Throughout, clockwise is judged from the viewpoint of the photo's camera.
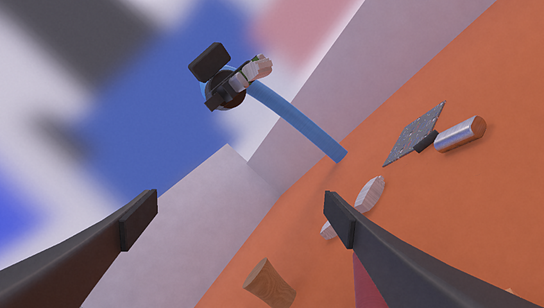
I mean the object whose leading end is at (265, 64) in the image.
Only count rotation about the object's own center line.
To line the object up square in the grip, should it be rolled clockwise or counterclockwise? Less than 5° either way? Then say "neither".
counterclockwise

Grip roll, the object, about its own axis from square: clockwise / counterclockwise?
clockwise

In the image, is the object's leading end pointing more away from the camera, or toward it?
toward
